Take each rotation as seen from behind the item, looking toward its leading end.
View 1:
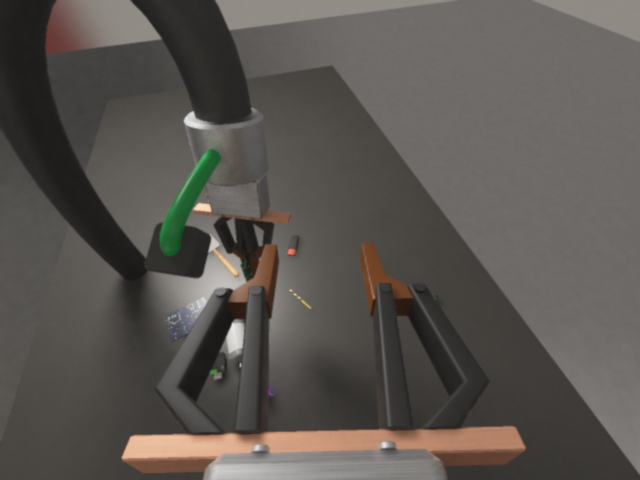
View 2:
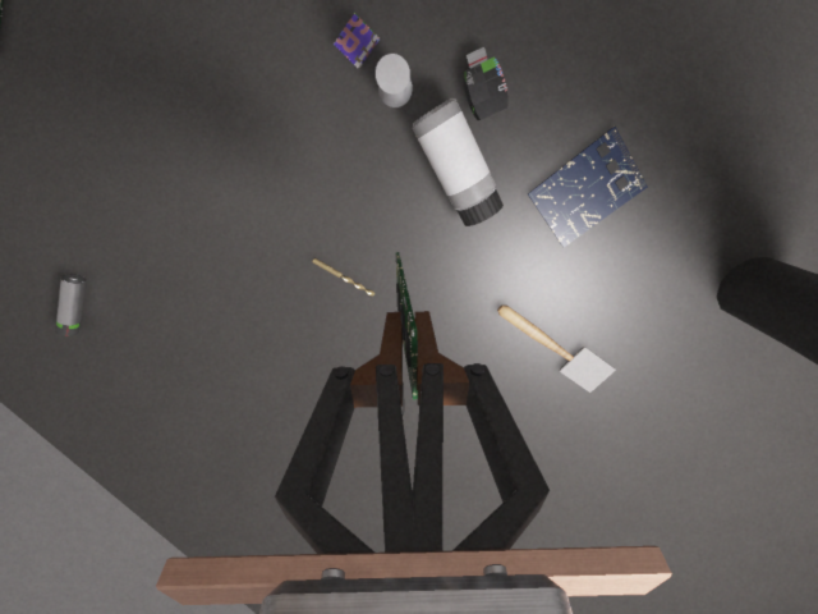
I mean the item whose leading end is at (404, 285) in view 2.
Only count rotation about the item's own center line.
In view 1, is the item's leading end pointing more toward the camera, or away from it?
Toward
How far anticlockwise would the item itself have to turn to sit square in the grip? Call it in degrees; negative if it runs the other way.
7
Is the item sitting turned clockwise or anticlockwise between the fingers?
Clockwise
